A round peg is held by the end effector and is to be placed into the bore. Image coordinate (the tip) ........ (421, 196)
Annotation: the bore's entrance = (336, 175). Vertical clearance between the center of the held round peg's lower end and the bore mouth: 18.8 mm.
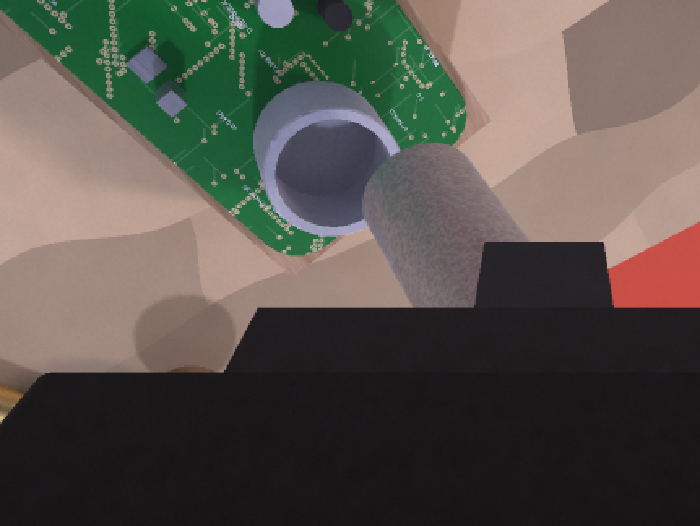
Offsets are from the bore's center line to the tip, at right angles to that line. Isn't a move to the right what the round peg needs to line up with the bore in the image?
No
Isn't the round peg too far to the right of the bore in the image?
Yes
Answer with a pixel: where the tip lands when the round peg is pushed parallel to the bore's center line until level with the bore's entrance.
(396, 158)
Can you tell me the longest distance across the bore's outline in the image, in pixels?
117
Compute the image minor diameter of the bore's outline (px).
107
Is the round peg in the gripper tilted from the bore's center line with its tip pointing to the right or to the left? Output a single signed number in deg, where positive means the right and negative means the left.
-1
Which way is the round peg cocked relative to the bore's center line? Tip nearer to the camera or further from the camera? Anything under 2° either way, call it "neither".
Nearer
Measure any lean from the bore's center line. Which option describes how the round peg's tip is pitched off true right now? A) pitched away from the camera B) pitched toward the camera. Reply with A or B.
B
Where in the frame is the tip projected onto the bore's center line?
(355, 216)
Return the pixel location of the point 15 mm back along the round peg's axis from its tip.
(451, 243)
